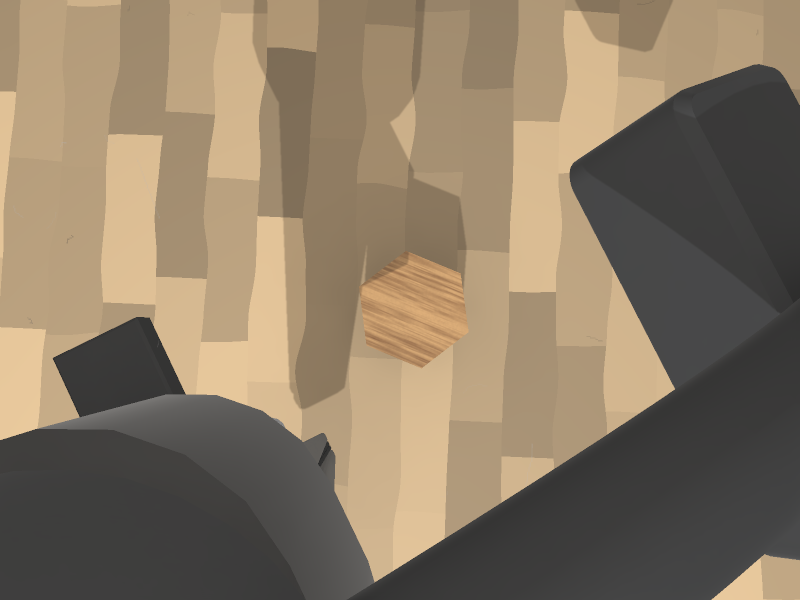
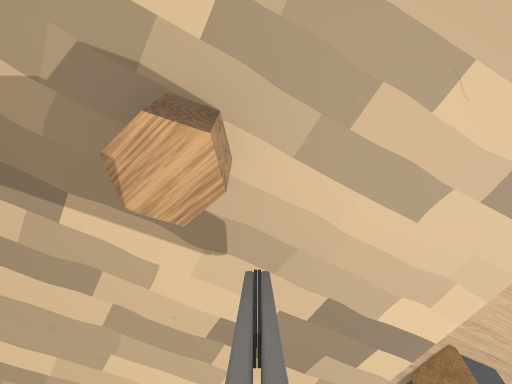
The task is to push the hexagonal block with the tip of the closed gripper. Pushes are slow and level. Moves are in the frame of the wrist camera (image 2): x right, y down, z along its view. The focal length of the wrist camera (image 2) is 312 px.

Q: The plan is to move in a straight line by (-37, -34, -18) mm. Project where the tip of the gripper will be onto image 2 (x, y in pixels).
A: (145, 199)

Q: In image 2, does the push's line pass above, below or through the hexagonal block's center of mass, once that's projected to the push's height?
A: Below it

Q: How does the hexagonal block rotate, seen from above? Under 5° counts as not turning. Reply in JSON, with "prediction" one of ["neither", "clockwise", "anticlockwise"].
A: {"prediction": "clockwise"}
